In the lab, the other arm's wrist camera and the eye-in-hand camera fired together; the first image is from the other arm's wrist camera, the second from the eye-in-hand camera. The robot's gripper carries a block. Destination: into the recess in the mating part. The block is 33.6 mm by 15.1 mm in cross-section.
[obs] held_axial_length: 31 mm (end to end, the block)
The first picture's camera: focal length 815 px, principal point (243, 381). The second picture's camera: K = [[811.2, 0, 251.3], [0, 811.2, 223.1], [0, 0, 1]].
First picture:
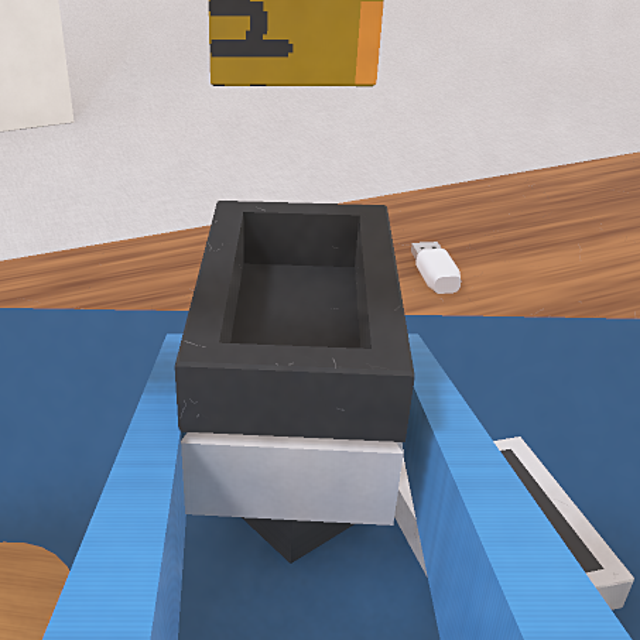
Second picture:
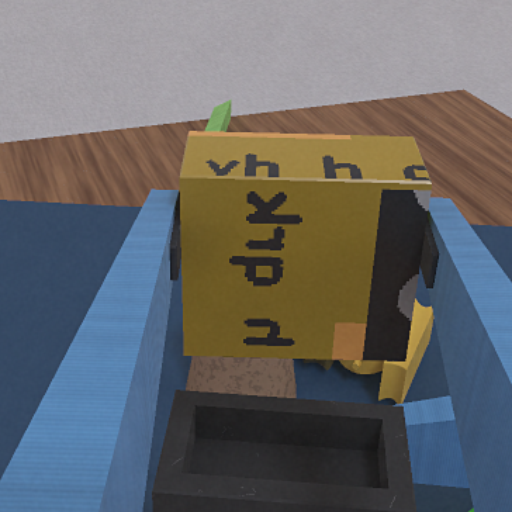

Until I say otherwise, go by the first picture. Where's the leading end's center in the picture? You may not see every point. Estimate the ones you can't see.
(287, 43)

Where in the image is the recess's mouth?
(298, 270)

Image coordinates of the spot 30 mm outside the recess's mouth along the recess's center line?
(308, 17)

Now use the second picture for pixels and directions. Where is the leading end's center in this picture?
(293, 329)

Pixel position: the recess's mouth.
(286, 444)

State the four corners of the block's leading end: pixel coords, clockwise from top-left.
(191, 299), (391, 304), (405, 362), (183, 357)

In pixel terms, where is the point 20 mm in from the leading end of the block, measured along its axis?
(299, 220)

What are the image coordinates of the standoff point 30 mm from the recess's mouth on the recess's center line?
(295, 308)

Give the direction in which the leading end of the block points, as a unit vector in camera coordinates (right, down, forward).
[-0.02, 0.87, 0.50]

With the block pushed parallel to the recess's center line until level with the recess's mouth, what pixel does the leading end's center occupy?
(284, 453)

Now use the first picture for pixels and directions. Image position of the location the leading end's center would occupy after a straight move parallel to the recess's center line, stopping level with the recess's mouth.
(281, 269)

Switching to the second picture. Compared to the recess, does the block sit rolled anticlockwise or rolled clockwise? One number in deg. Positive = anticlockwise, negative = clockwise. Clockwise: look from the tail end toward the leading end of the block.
3.5

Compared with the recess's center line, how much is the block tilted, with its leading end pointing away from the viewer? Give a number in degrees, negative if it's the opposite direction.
0.0

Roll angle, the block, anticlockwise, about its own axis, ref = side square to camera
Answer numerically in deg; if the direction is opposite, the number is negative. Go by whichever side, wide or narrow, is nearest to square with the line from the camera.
3.8

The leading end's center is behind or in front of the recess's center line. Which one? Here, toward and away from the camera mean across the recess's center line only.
in front

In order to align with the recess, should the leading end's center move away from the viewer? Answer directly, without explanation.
yes

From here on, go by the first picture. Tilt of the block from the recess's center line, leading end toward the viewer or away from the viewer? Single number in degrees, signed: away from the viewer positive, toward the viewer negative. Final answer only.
-0.4

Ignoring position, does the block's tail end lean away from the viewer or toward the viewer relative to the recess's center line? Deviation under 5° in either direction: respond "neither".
neither

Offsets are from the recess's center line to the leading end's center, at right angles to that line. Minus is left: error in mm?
-2.1 mm

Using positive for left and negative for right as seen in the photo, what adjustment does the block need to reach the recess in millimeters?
-2.1 mm
